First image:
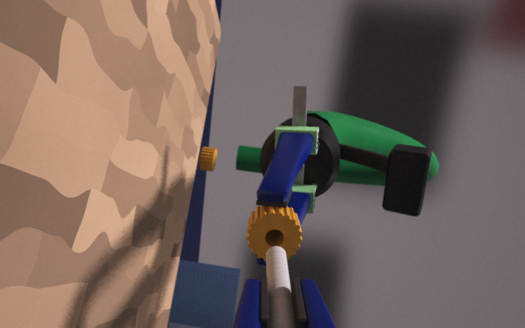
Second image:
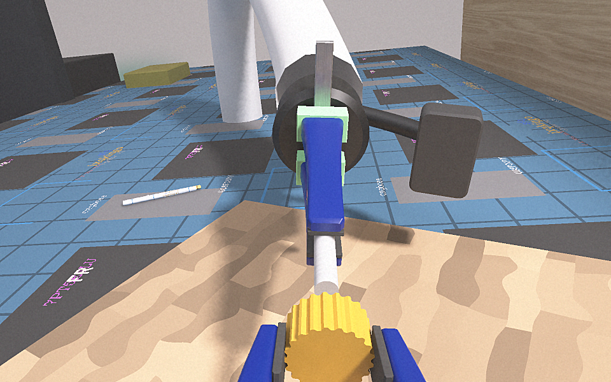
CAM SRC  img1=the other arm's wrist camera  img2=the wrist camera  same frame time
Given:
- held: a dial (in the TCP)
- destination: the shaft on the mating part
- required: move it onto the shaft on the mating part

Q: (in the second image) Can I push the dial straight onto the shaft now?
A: Yes. It's lined up and straight, so push it straight on.
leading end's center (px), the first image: (274, 238)
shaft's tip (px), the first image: (276, 255)
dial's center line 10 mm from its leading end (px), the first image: (273, 228)
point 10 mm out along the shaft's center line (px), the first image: (275, 243)
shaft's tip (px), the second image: (326, 290)
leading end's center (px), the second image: (327, 323)
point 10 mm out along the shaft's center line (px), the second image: (327, 311)
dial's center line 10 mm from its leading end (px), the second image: (328, 349)
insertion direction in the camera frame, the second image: [0.03, -0.47, 0.88]
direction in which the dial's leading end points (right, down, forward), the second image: [0.03, -0.47, 0.88]
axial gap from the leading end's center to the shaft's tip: 15 mm
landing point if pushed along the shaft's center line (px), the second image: (326, 290)
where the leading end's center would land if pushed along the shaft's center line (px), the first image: (276, 255)
